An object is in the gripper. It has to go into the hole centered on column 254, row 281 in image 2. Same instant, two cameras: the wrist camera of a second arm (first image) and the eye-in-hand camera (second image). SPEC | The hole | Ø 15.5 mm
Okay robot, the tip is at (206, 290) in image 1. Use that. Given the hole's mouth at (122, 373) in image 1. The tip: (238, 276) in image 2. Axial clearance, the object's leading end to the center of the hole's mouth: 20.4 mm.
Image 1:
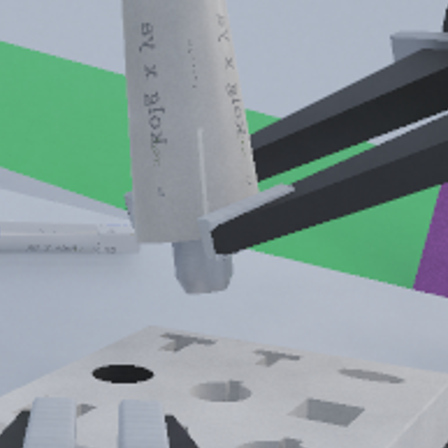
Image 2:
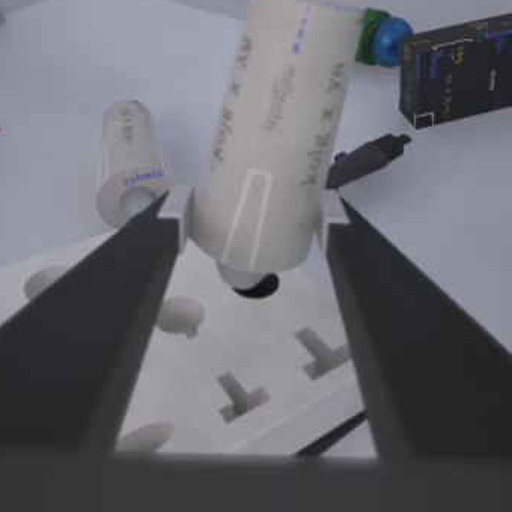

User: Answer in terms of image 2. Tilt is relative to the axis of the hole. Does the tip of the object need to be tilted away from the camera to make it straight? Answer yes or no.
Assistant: yes

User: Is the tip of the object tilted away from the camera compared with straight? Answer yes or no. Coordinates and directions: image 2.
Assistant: no

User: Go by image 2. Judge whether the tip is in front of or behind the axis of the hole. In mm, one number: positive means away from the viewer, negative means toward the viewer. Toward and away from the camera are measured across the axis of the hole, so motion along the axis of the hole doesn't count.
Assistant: -20.6

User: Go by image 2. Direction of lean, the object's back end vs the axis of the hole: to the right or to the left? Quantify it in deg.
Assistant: 11° right

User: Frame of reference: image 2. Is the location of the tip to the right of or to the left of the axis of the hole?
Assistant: Left

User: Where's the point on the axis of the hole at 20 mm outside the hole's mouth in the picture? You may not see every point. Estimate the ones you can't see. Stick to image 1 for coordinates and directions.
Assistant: (124, 296)

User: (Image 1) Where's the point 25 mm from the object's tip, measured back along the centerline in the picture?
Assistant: (195, 190)

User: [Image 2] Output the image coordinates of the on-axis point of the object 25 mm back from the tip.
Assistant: (259, 197)

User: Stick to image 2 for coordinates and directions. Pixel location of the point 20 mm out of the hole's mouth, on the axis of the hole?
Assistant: (256, 230)

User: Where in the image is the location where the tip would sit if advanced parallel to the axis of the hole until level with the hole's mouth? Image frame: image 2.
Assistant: (237, 330)

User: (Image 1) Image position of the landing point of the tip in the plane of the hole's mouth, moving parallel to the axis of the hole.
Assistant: (203, 368)

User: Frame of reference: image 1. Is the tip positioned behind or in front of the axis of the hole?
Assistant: Behind
